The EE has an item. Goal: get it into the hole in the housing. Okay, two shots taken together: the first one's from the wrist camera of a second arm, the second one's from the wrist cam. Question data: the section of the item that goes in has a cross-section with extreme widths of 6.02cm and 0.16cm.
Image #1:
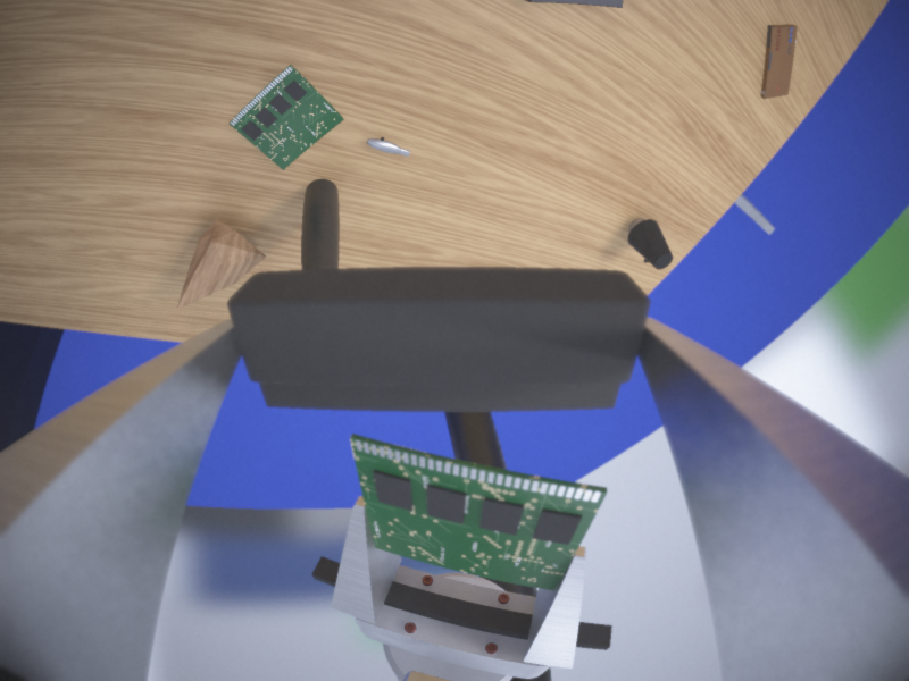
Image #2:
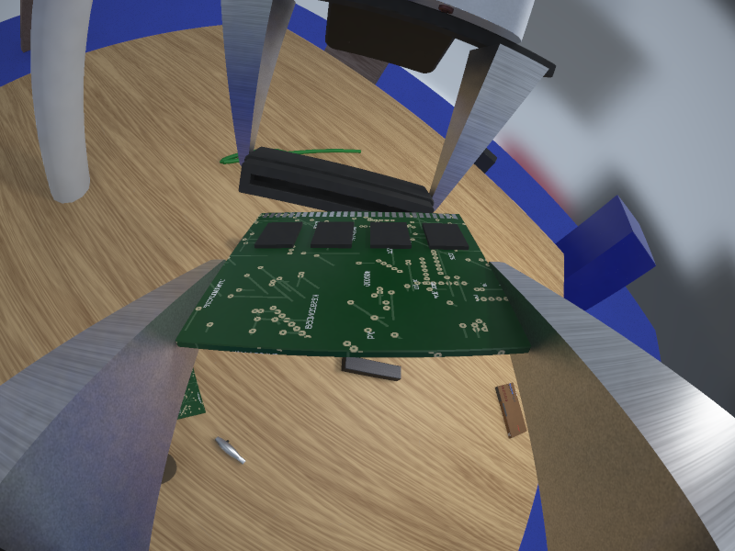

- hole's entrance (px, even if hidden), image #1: [438, 393]
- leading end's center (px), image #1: [474, 465]
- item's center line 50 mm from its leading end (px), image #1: [464, 562]
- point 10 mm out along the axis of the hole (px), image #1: [439, 429]
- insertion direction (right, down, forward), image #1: [0.00, -0.85, -0.53]
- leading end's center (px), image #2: [359, 213]
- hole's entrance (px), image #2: [335, 198]
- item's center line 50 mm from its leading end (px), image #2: [350, 327]
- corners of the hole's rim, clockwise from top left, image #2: [250, 174], [421, 215], [418, 224], [249, 184]
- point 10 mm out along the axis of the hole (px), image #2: [333, 207]
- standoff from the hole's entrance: 18.3 mm
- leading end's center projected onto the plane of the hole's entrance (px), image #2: [359, 195]
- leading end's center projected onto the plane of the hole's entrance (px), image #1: [477, 403]
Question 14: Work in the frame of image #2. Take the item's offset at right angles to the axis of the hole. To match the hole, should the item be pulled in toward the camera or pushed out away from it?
Pushed out
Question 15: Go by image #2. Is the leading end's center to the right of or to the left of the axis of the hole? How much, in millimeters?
right, 8.0 mm
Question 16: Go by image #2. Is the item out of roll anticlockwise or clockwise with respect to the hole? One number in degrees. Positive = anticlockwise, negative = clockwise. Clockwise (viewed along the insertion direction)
15
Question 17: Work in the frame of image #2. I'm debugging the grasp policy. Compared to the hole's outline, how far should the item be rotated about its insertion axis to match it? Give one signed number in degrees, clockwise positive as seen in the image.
15°
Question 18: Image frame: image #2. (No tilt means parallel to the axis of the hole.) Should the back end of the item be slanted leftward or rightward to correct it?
It should be slanted rightward.
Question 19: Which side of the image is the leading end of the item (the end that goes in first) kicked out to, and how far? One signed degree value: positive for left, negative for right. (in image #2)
-2°
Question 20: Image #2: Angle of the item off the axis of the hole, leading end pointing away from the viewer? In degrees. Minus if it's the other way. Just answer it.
-1
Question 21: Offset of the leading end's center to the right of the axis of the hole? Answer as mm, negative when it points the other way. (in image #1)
7.6
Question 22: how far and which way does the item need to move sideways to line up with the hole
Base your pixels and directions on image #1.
7.6 mm left
